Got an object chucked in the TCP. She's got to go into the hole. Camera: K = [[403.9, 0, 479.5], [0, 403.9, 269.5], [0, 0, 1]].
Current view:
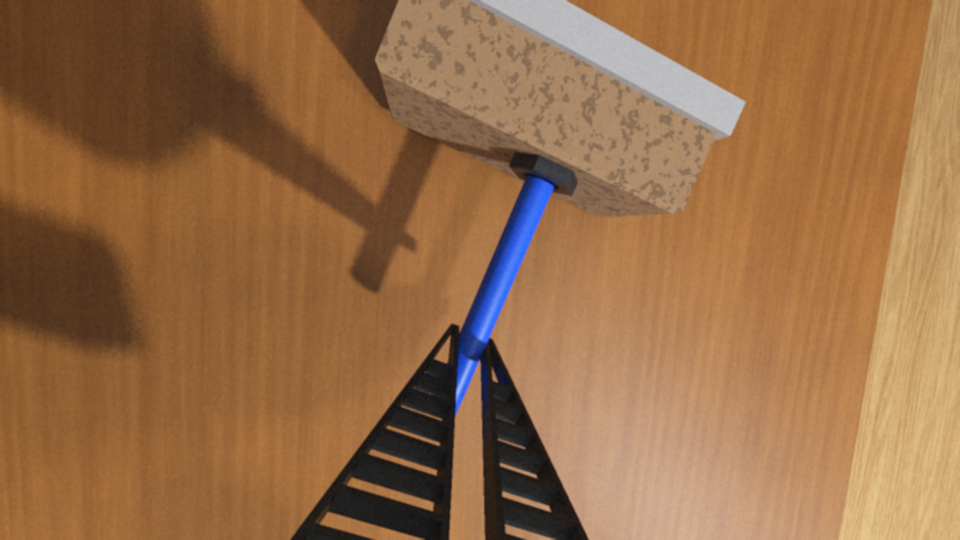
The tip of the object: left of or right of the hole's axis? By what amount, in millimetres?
left, 0.2 mm
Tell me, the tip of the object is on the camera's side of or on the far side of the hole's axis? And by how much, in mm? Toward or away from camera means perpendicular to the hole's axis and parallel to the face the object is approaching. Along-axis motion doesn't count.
far side, 1.0 mm
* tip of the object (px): (539, 182)
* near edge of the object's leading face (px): (541, 179)
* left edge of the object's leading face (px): (526, 176)
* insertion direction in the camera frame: [0.39, -0.92, -0.04]
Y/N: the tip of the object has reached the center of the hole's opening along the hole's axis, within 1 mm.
yes
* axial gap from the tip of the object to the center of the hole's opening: 0.2 mm
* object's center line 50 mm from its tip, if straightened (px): (486, 305)
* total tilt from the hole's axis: 0°
